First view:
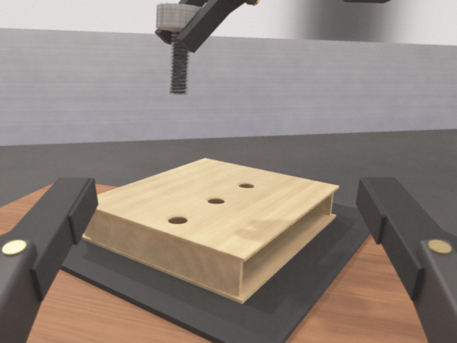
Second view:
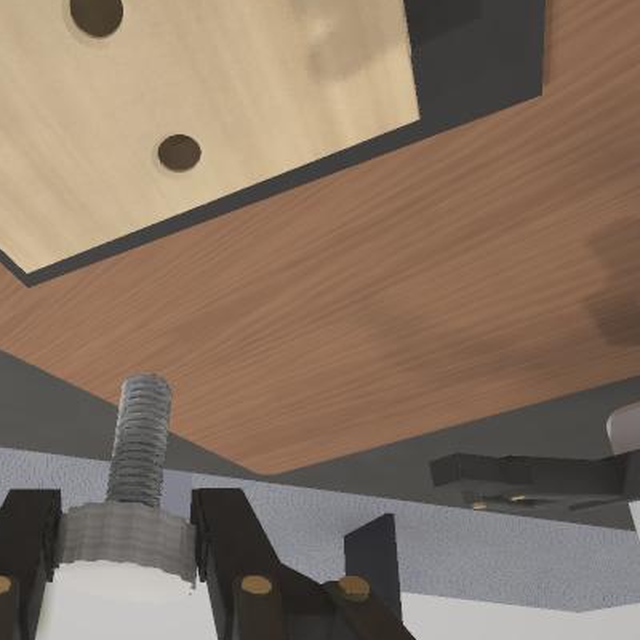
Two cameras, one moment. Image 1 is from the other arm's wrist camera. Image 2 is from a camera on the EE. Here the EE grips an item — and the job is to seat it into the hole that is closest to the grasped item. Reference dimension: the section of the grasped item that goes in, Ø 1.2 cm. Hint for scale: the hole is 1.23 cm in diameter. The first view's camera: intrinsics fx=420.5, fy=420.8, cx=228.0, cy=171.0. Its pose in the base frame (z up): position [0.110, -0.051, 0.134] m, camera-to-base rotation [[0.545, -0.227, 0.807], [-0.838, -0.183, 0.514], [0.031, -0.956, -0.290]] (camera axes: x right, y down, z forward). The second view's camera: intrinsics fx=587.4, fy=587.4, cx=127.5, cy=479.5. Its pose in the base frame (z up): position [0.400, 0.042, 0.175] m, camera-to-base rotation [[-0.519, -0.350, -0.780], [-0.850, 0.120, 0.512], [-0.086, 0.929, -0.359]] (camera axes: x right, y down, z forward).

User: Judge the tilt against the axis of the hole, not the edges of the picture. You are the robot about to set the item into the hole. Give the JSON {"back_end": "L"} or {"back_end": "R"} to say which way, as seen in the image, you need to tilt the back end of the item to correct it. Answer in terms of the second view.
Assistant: {"back_end": "R"}

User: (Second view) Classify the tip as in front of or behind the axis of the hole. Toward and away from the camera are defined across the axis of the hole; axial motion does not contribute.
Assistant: in front

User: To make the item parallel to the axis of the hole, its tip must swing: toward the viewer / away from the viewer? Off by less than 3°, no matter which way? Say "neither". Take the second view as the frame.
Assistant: toward

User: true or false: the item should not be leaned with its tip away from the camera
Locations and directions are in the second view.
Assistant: true
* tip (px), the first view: [178, 94]
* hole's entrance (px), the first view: [177, 218]
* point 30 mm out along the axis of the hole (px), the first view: [177, 172]
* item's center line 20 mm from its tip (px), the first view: [180, 58]
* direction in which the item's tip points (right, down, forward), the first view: [-0.08, 0.97, 0.23]
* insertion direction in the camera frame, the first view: [-0.03, 0.96, 0.29]
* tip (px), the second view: [147, 387]
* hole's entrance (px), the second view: [179, 156]
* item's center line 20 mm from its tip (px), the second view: [137, 463]
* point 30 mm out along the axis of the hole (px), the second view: [172, 240]
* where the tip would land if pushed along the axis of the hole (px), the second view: [167, 150]
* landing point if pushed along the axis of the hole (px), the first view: [178, 216]
